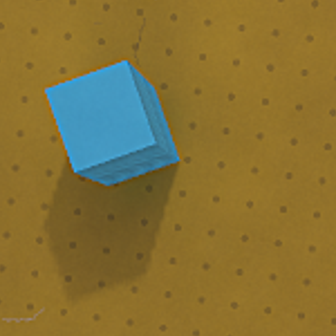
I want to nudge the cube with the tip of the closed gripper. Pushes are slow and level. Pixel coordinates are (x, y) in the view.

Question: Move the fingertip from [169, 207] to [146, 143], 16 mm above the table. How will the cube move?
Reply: It slides, and turns counterclockwise by about 30° (seen from above).

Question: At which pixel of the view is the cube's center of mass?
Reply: [116, 127]

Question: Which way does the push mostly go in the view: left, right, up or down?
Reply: up
